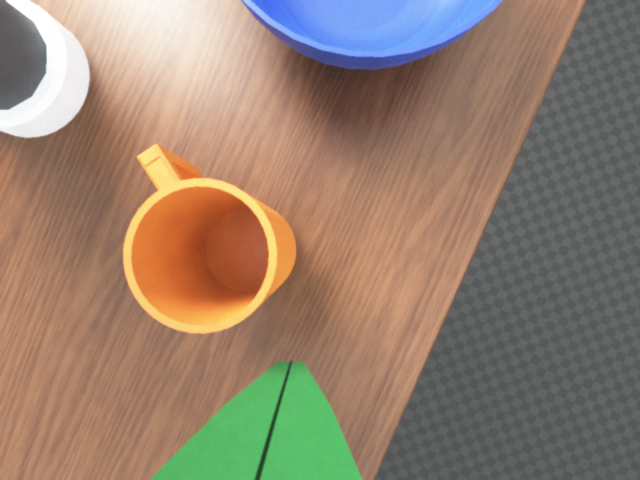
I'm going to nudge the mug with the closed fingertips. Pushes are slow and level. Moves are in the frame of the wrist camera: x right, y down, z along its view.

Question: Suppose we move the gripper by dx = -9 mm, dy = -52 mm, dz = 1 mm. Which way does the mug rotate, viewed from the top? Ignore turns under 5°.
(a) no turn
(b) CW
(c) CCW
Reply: c

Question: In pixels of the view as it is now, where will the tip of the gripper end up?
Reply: [275, 273]

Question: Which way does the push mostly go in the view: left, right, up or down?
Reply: up

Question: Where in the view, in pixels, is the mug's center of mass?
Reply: [228, 243]

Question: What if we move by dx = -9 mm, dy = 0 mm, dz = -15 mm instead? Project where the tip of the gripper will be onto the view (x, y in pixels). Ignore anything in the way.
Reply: [269, 386]

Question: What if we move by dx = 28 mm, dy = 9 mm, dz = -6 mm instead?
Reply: [344, 394]

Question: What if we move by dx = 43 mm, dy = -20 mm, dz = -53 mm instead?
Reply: [403, 392]
